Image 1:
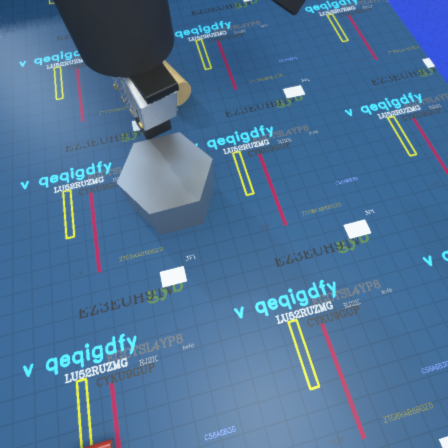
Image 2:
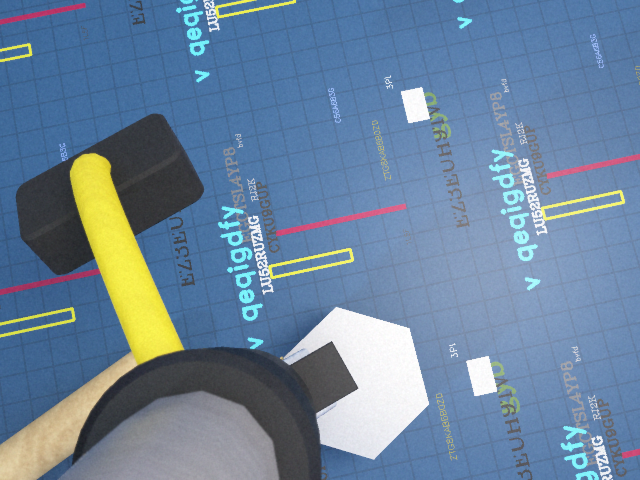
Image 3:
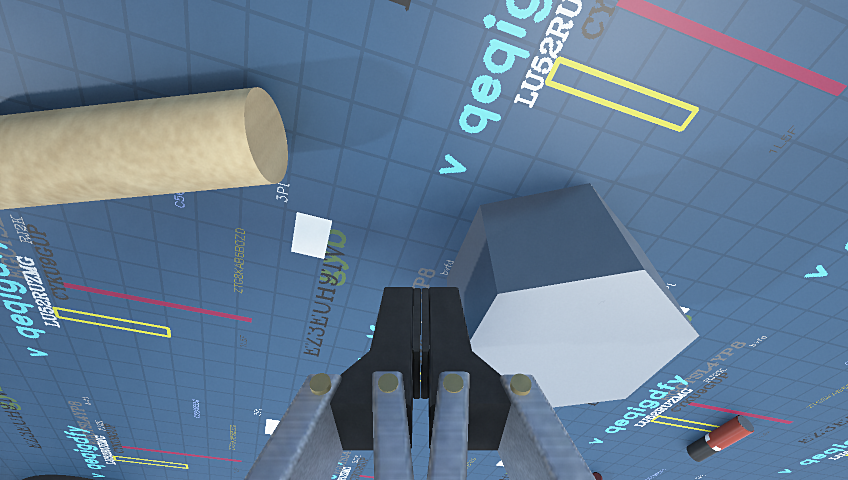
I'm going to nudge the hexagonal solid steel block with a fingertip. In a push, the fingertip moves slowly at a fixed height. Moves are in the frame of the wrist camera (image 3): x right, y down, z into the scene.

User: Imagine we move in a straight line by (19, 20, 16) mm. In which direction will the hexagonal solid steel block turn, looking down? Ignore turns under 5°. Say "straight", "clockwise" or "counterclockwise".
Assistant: counterclockwise

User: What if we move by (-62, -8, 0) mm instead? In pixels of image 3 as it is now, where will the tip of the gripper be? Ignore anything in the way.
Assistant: (219, 287)

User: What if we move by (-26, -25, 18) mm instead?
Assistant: (347, 233)

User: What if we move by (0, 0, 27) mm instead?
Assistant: (421, 300)

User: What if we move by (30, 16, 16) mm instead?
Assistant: (506, 352)

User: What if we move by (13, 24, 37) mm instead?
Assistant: (453, 356)

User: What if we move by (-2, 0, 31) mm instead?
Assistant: (415, 298)

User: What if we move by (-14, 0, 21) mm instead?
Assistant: (382, 302)
